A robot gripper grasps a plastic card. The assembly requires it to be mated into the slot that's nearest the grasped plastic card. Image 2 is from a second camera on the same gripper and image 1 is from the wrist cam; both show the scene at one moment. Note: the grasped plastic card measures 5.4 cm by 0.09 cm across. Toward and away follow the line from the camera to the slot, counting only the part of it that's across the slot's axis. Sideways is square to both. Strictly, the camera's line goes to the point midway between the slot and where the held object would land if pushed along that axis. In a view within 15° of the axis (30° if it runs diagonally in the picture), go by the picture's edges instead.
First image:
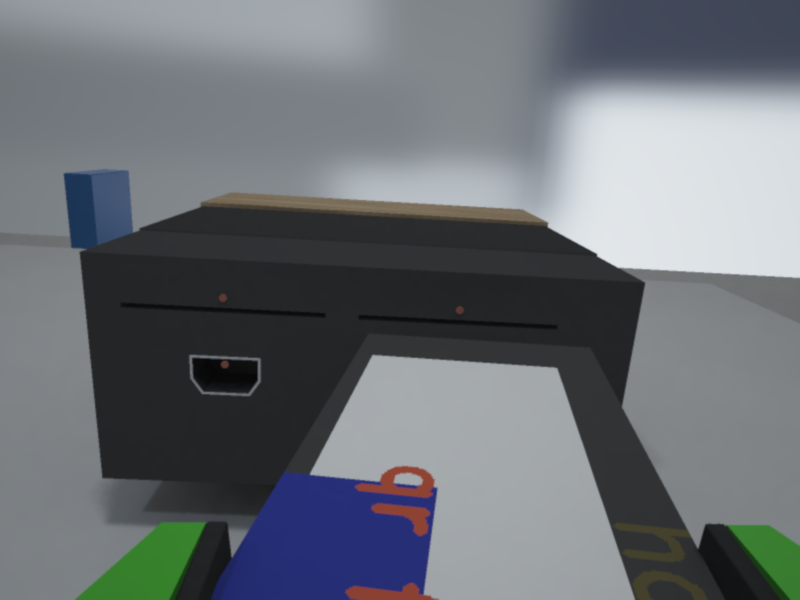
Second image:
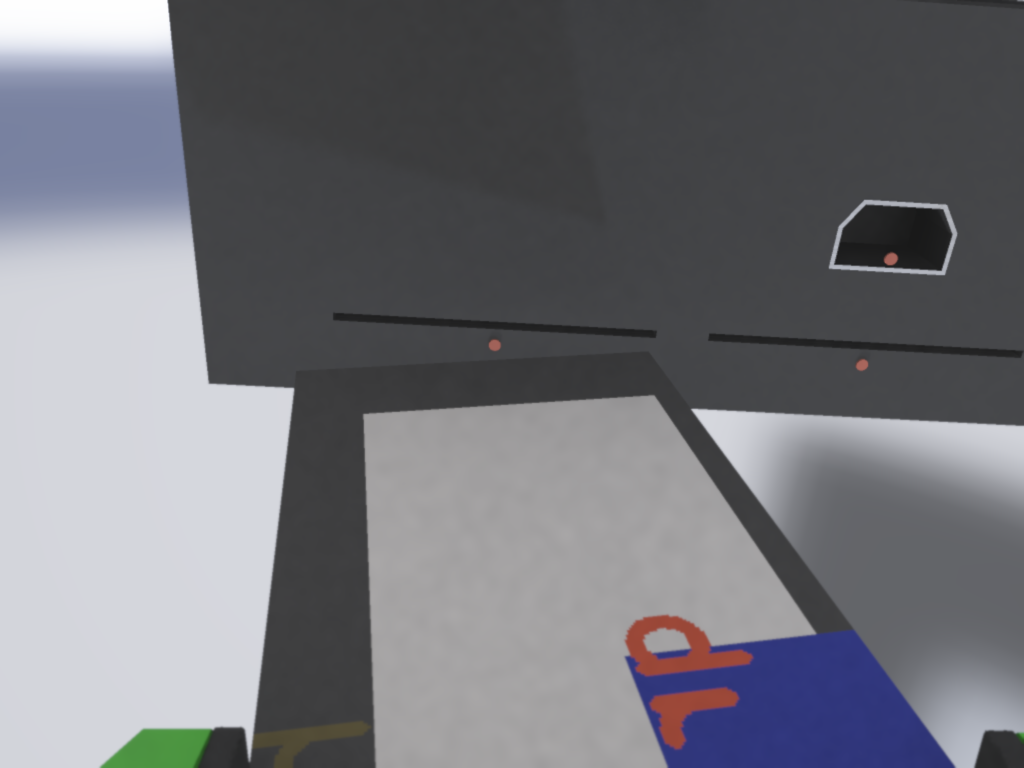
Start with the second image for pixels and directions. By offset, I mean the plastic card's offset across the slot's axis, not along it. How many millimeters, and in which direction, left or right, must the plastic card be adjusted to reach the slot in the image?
2.6 mm, right

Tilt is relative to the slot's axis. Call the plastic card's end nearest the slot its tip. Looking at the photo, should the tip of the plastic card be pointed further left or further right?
It should be pointed further right.

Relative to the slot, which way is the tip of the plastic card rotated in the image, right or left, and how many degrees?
Left, 9 degrees

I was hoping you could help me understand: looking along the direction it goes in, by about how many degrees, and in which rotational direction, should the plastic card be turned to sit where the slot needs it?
2° clockwise

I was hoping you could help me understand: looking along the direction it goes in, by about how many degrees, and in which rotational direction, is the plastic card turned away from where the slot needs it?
2° counterclockwise
